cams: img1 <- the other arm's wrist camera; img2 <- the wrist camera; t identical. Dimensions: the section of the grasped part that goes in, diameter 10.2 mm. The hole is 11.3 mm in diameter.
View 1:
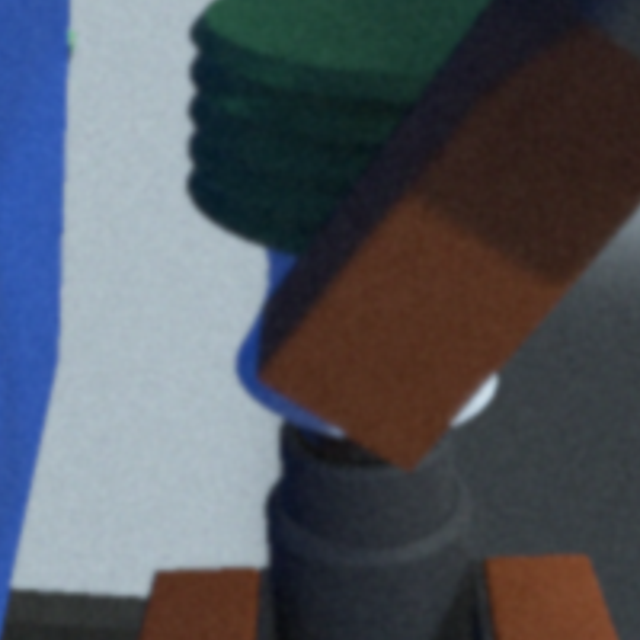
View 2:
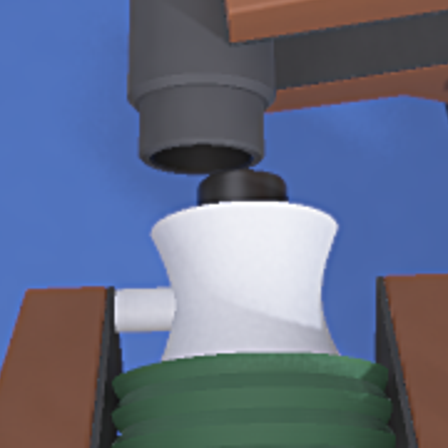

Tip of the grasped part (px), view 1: (361, 424)
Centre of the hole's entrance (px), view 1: (364, 426)
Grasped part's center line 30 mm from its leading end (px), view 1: (382, 63)
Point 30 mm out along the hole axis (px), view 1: (349, 79)
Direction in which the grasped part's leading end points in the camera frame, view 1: [-0.04, 0.96, 0.28]
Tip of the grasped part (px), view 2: (241, 184)
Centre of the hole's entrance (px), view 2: (201, 159)
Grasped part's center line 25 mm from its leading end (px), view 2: (253, 434)
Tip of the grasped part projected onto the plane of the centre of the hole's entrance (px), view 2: (241, 159)
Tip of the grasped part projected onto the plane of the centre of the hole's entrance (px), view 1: (362, 456)
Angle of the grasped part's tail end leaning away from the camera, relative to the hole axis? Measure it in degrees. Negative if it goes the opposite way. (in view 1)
-1
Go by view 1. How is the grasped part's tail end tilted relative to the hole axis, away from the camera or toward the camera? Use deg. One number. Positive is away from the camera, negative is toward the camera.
-1
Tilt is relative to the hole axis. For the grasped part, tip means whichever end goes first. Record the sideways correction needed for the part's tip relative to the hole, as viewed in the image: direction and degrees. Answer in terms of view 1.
Right, 5°
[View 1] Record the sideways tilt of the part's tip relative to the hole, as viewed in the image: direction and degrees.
Left, 5°
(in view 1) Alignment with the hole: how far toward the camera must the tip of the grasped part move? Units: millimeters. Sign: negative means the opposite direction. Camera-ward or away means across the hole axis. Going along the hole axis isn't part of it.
-4
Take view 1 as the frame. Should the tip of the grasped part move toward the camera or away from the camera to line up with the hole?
Away
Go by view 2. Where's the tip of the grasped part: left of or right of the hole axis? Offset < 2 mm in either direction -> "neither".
Right
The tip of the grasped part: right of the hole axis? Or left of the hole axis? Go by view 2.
Right
